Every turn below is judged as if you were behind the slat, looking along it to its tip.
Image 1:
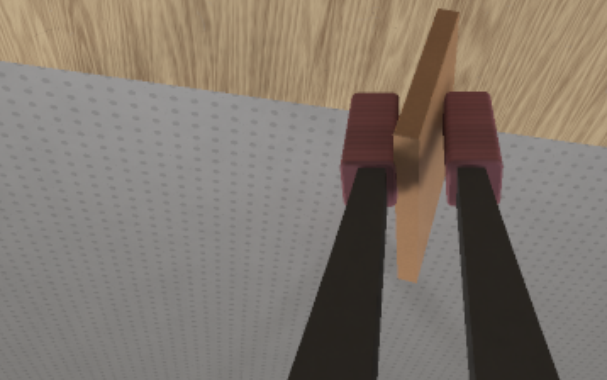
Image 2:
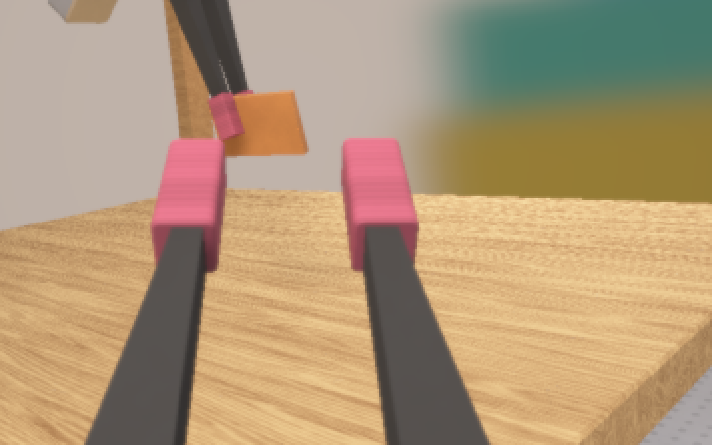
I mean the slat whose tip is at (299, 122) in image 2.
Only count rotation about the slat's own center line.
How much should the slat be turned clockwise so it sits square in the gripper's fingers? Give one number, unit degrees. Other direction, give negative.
-14.3

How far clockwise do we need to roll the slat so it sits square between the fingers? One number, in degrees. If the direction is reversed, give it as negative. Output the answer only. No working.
-14.3
